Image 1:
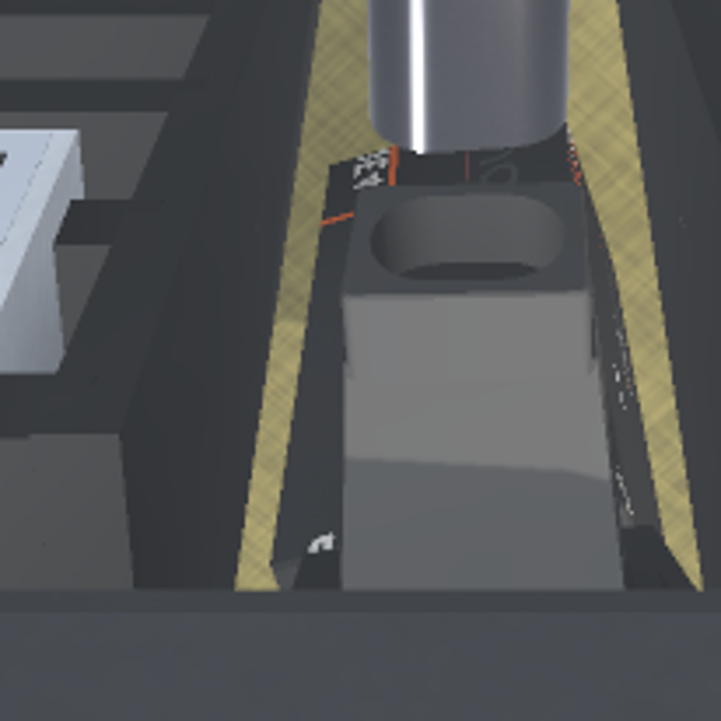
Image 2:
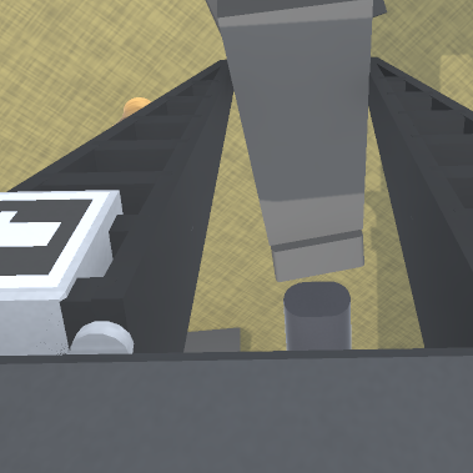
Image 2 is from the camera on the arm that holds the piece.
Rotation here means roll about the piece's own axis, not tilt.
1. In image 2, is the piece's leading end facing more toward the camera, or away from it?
away
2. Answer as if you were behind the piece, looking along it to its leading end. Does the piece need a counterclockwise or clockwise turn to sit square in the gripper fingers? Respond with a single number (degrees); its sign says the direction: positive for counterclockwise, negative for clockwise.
-9
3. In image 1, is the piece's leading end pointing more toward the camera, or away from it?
toward
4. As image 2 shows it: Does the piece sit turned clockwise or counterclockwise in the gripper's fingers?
counterclockwise
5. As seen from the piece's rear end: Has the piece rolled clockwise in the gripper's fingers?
no
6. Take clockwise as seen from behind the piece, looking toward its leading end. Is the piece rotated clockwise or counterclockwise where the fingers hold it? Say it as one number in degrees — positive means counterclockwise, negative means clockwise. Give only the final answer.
9
